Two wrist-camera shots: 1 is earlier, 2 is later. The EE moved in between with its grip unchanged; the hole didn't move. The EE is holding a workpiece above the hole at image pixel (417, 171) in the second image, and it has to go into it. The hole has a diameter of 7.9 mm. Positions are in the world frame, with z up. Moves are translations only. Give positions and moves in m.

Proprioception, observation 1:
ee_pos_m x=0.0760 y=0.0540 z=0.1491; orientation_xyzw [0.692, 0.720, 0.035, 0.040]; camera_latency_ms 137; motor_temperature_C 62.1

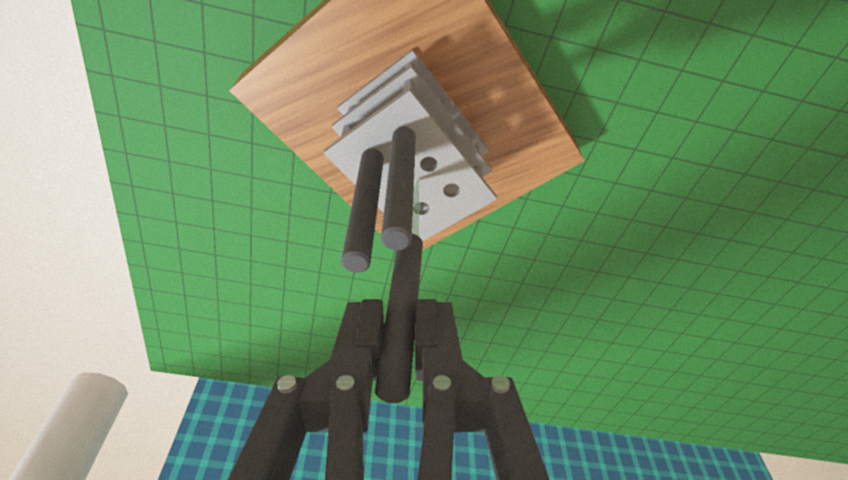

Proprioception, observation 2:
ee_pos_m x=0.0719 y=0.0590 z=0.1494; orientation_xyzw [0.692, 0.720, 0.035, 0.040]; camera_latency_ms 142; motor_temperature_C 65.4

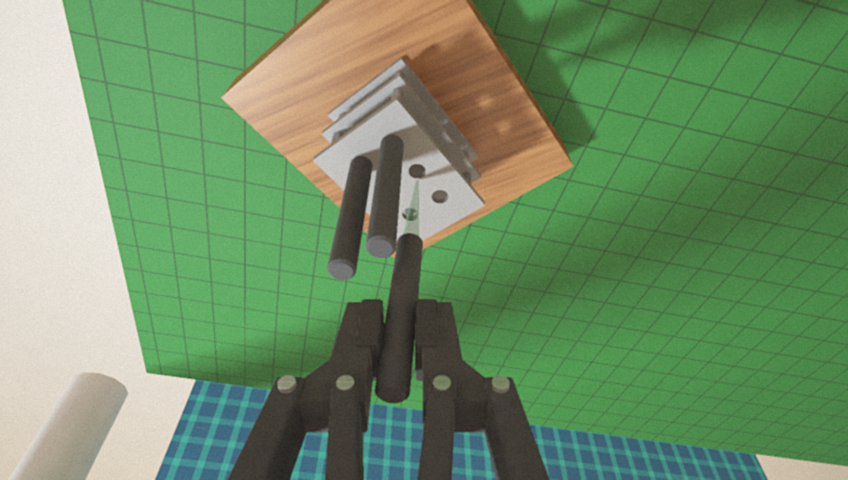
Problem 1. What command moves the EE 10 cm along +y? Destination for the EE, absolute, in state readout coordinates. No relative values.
x=0.0719 y=0.1590 z=0.1494
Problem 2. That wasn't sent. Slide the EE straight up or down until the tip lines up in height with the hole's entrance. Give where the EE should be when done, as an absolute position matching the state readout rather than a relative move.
x=0.0719 y=0.0590 z=0.1476
